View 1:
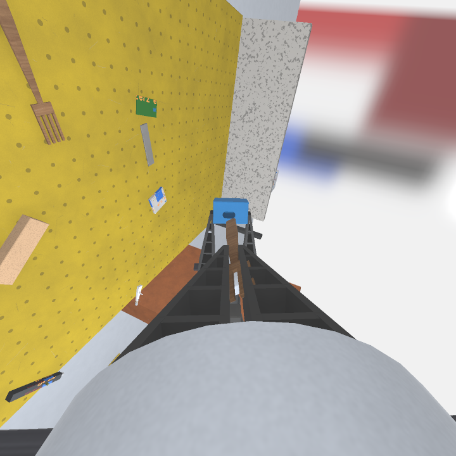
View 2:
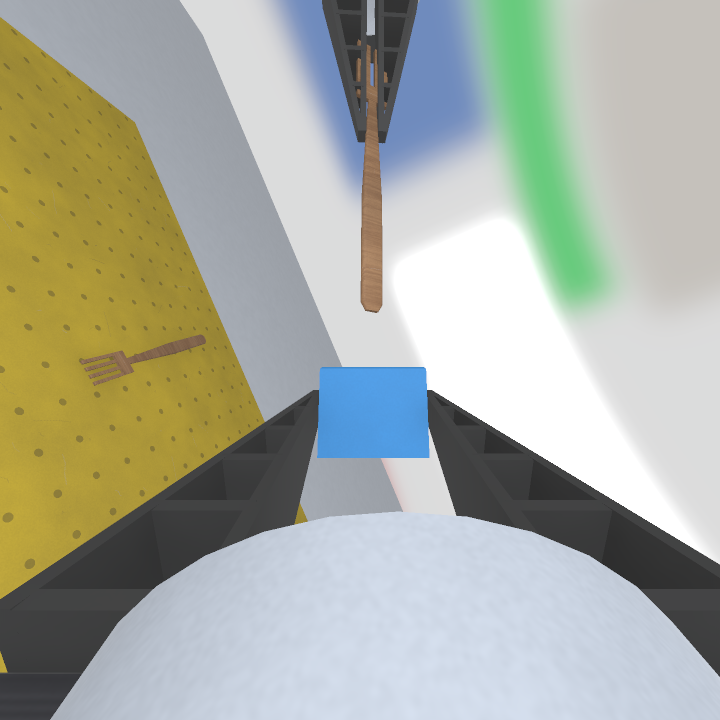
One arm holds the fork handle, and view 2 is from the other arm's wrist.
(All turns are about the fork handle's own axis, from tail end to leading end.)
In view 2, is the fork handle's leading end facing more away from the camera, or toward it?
Toward
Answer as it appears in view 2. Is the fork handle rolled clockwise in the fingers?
Yes
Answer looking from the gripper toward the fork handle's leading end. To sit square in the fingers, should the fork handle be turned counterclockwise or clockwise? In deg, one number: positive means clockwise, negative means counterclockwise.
24
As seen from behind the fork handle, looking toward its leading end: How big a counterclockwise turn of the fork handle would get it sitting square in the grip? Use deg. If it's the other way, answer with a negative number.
-24
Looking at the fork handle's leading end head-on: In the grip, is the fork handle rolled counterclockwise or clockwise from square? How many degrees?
Clockwise, 24°
